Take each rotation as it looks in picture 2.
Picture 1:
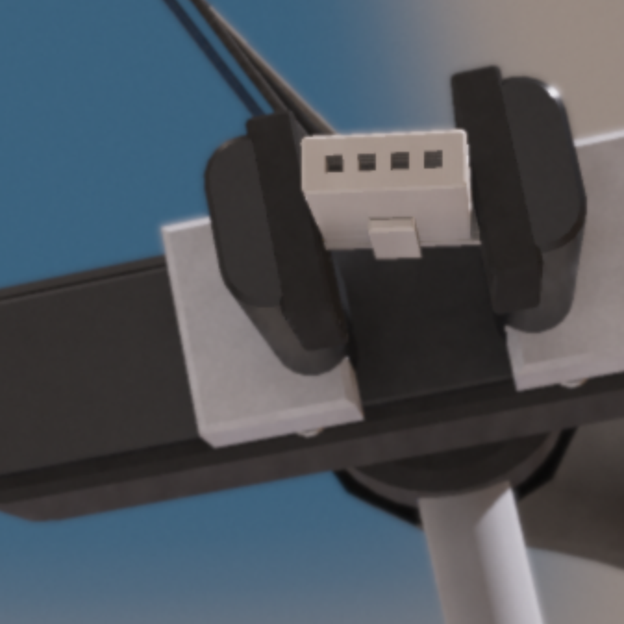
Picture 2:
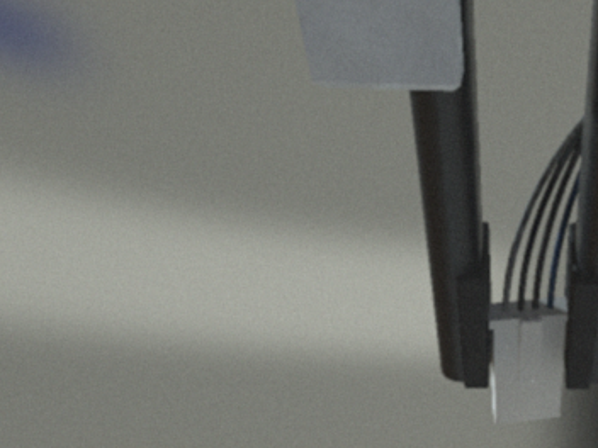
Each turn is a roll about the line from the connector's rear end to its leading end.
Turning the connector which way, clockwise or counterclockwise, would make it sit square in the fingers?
clockwise
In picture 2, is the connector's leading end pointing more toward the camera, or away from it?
away
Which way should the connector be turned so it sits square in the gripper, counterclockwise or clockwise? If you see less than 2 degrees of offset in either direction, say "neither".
clockwise
